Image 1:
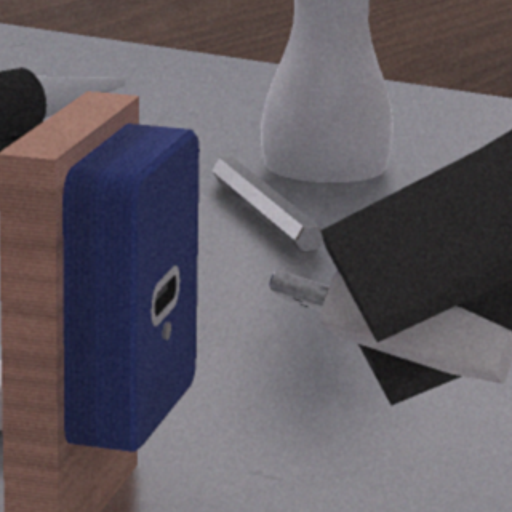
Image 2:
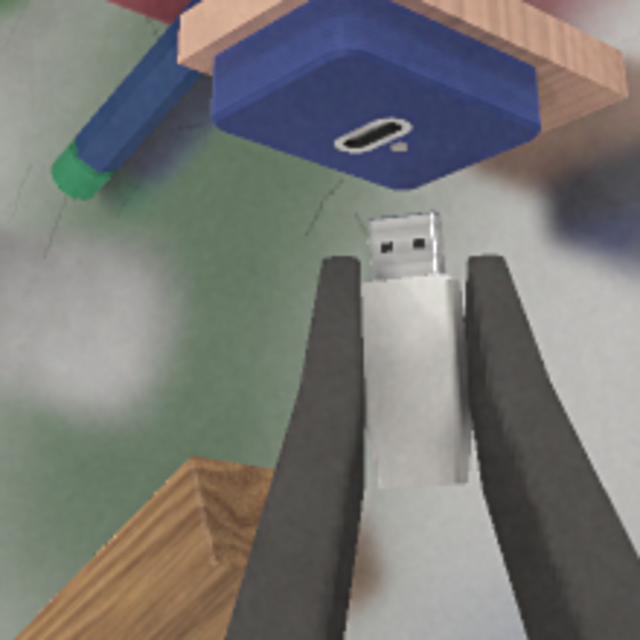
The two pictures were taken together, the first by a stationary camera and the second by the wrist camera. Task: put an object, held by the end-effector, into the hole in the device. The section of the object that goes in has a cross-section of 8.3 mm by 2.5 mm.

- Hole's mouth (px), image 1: [165, 295]
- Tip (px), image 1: [278, 284]
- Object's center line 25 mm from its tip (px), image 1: [484, 350]
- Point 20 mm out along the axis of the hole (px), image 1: [336, 314]
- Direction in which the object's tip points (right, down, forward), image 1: [-0.91, -0.30, 0.28]
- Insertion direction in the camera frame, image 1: [-0.96, -0.11, 0.25]
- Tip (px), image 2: [403, 216]
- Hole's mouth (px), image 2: [372, 135]
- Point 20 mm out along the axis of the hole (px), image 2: [376, 303]
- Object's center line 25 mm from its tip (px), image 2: [422, 458]
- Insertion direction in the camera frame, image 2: [-0.01, -0.86, 0.51]
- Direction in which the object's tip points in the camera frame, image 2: [-0.06, -0.94, 0.33]
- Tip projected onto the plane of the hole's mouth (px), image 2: [400, 117]
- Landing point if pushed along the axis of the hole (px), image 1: [179, 273]
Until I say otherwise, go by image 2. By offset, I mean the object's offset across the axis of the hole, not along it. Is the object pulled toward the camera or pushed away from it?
pulled
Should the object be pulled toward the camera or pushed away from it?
pushed
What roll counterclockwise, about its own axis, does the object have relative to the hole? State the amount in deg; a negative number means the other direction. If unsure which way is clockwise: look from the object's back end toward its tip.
-29
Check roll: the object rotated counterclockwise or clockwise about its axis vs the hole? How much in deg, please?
Clockwise, 29°
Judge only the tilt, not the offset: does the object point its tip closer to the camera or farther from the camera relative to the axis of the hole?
Closer
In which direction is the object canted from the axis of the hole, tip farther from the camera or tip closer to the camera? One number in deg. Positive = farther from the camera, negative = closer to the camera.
-11
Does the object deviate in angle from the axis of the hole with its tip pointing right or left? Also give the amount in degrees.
Left, 3°
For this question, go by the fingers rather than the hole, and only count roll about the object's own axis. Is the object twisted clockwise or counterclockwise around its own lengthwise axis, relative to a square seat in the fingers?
Counterclockwise
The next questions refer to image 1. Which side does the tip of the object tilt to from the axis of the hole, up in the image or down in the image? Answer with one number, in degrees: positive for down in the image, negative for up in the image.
-11
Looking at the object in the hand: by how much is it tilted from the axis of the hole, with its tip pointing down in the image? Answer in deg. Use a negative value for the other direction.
-11
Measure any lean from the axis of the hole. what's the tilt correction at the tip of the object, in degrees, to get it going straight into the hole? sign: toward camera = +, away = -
+3°
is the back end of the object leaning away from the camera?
no
